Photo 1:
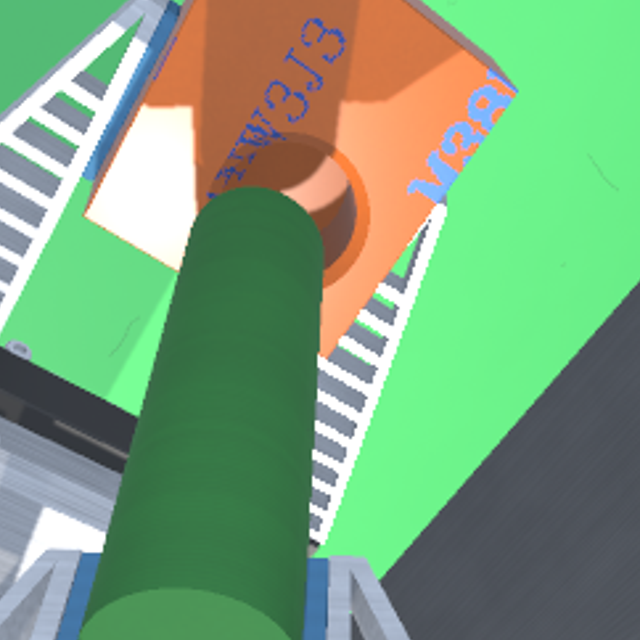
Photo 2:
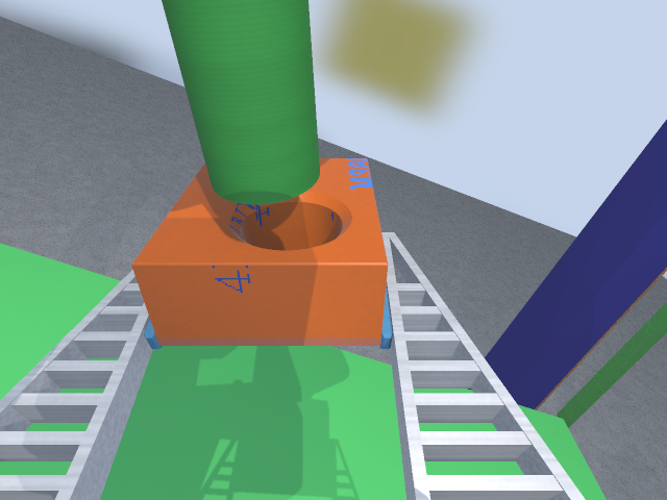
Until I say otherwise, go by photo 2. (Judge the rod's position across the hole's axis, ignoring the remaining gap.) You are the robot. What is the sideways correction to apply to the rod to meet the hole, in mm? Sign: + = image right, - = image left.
+3.8 mm

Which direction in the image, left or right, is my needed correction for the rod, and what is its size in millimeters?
Right, 3.8 mm

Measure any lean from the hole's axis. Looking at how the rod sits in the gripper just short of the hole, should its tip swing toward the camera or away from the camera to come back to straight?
Its tip should swing 6° toward the camera.

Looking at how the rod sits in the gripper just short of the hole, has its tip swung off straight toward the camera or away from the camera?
Its tip has swung 6° away from the camera.

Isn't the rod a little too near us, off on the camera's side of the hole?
Yes

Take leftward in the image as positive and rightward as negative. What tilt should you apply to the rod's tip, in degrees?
3°

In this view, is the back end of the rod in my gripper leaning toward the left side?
Yes
